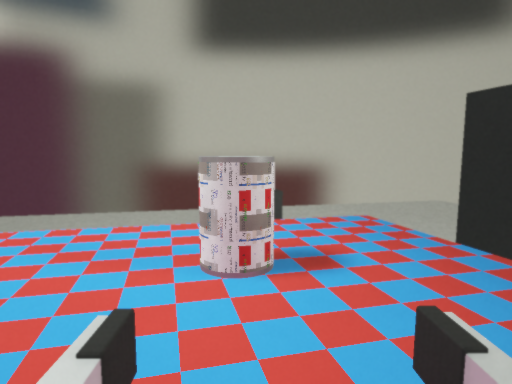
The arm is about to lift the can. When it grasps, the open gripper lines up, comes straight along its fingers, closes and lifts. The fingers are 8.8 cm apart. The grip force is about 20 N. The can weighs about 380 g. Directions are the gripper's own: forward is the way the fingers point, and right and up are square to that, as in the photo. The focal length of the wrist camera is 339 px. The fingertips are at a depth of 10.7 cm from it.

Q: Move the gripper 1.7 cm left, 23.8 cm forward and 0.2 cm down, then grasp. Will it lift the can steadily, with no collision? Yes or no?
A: Yes

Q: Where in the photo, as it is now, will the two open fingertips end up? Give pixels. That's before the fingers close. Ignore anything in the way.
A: (194, 213) and (281, 212)

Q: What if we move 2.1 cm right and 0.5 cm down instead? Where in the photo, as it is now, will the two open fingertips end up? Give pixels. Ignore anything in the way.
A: (205, 355) and (477, 351)

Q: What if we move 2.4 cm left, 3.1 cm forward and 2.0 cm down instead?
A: (102, 345) and (317, 342)
